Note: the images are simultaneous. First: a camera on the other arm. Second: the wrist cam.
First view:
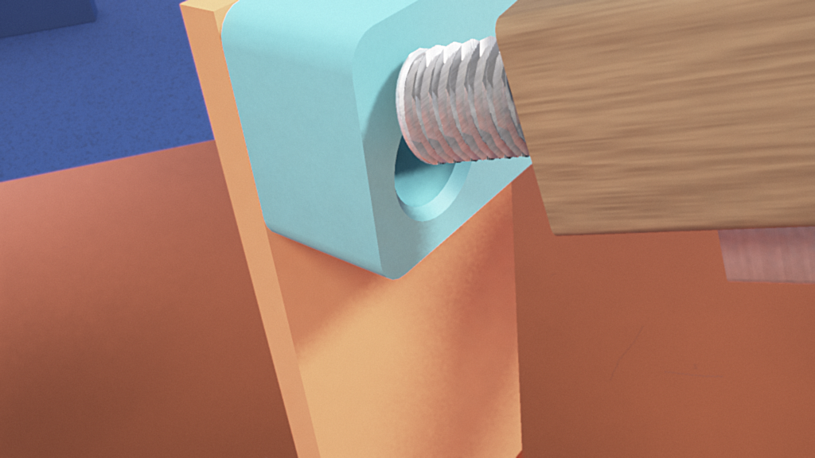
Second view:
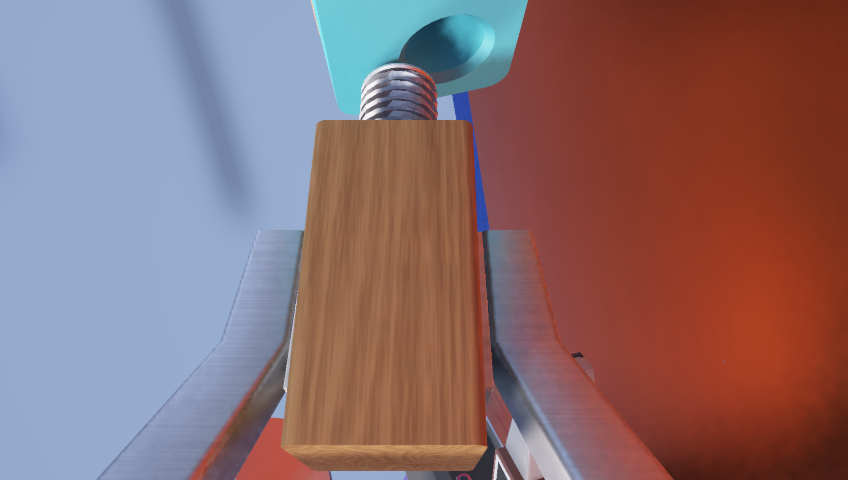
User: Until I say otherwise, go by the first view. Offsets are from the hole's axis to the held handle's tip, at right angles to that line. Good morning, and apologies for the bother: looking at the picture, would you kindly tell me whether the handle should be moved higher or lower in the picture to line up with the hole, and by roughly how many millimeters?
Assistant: Lower, by 6.1 mm
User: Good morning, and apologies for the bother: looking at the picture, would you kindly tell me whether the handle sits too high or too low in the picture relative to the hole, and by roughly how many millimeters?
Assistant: Too high, by 6.1 mm
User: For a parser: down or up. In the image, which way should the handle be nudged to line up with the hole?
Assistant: down
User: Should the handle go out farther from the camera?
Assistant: Yes
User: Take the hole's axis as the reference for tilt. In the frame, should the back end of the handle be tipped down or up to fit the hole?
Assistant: down
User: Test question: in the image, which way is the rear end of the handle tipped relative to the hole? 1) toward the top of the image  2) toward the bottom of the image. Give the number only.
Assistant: 1
